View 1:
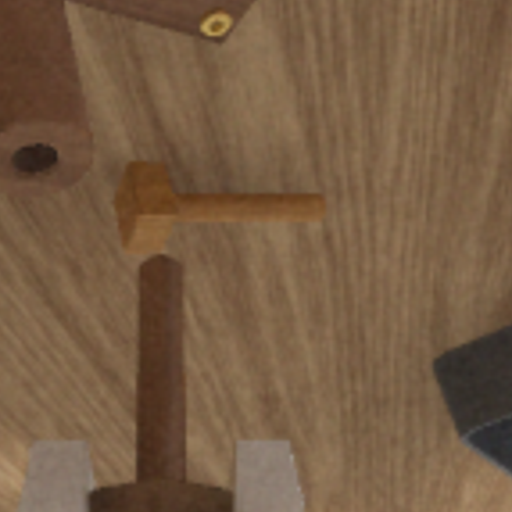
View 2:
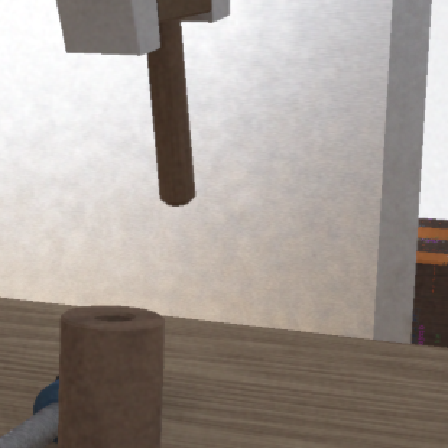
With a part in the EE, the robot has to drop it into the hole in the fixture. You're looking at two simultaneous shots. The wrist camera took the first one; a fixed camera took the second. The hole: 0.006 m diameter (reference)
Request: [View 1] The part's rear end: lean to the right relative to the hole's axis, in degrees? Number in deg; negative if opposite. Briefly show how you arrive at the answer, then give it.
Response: Leading end at (161, 262)
30 mm back along its center line: (161, 497)
If it were straight, that would be at (216, 492)
The difference has a component of 55.7 px to the left
At about 9.22 px/mm, that's 55.7 / 9.22 = 6.0 mm
Its rear end leans asin(6.0 / 30) = 12° that way, so its leading end points to the right
Answer: -12
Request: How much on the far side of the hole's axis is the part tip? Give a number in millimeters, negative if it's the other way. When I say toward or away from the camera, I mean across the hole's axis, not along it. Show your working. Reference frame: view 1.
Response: View 1: leading end at (161, 262), hole at (35, 162)
View 2: leading end at (178, 202), hole at (112, 316)
Let g be the gap along the axis, d the offset away from view 1's camera, and s the offset to the right in view 1
s ≈ 13.0 mm
In view 1 it looks 14.7 mm out along the axis: 0.79 g + 0.62 d - 0.04 s = 14.7
In view 2 it looks 18.1 mm out along the axis: 0.98 g - 0.11 d + 0.19 s = 18.1
Solving: g = 16.4 mm, d = 3.7 mm
Answer: 3.7
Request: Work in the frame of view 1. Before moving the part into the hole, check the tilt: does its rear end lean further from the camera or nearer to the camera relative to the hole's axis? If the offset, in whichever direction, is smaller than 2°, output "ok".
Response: ok
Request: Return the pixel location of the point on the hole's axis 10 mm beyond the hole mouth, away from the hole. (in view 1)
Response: (46, 224)
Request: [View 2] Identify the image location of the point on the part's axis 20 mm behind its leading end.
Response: (167, 78)
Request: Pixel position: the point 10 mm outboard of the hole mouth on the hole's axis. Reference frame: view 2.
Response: (114, 252)
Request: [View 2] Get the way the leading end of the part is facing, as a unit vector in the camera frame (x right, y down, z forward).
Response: [0.13, 0.94, 0.32]
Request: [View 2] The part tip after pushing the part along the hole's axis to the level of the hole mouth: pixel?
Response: (174, 304)
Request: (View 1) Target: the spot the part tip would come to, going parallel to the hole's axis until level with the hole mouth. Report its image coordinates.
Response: (136, 159)
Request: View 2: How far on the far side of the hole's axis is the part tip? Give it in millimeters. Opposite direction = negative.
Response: 9.6
